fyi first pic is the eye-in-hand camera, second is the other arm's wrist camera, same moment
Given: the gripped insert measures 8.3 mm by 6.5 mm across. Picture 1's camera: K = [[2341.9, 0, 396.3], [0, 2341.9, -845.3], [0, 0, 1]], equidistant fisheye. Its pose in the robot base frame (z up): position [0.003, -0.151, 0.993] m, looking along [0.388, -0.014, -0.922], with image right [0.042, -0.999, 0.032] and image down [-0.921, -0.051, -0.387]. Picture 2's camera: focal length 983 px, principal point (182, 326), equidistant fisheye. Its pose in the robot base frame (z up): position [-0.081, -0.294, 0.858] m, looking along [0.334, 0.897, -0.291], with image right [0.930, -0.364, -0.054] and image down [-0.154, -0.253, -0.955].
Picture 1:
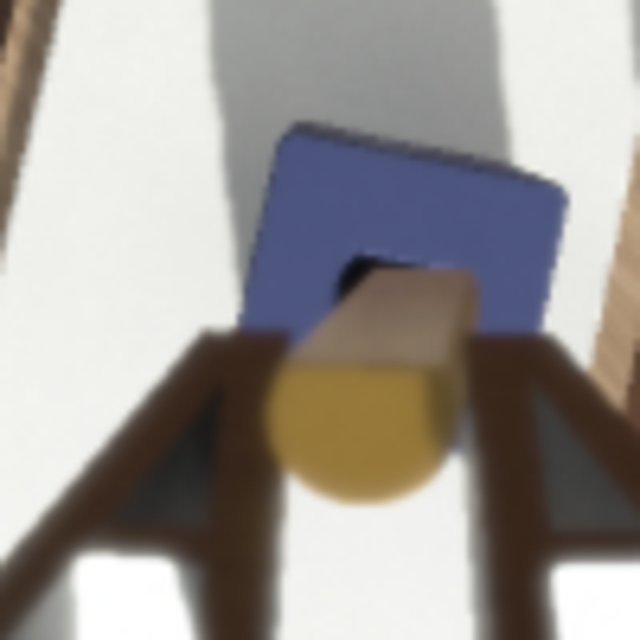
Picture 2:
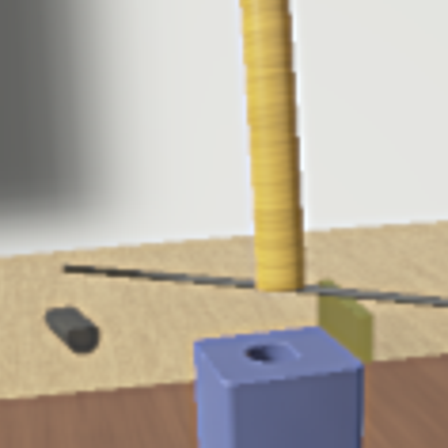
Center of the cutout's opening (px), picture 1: (396, 298)
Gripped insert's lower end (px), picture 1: (424, 300)
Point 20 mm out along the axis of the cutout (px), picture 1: (405, 324)
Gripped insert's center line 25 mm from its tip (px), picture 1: (409, 328)
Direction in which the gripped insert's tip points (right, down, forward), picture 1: [0.05, 0.41, 0.91]
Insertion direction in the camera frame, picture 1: [-0.03, 0.39, 0.92]
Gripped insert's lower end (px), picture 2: (283, 287)
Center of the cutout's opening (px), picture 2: (275, 351)
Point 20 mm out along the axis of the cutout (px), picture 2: (271, 231)
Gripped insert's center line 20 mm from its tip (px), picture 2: (276, 162)
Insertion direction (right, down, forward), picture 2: [0.05, 0.96, 0.29]
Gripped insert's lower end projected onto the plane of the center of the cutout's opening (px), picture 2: (284, 353)
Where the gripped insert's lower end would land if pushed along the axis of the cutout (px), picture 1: (417, 288)
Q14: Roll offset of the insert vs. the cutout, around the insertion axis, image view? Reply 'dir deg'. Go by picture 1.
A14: ccw 11
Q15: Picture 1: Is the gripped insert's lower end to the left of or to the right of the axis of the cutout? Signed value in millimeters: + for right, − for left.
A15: 2
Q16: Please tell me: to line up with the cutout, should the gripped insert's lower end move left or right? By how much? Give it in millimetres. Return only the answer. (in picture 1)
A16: 2 mm left
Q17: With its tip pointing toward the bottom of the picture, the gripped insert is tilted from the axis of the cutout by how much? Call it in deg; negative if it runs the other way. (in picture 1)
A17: 1
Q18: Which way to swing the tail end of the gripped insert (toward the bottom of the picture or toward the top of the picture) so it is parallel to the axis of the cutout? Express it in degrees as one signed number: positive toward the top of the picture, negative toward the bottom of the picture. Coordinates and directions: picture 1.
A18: -1
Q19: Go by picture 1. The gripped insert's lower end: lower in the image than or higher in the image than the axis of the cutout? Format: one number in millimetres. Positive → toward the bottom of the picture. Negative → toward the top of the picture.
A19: -1
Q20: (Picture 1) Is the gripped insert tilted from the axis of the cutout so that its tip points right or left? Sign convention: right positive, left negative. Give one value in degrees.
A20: 5
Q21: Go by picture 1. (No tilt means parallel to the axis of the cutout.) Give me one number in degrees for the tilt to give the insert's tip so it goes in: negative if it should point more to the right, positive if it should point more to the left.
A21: +5°
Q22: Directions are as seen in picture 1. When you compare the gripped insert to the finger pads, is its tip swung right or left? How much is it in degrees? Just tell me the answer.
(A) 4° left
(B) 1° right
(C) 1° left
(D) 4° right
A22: D
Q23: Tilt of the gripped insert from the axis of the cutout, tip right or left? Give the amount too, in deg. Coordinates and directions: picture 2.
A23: 1° right
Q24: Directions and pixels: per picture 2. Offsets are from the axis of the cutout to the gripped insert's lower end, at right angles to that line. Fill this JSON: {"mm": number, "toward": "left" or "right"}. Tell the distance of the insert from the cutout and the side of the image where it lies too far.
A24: {"mm": 2, "toward": "right"}
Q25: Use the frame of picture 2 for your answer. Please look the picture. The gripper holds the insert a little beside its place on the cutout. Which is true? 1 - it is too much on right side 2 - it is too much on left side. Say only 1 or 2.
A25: 1
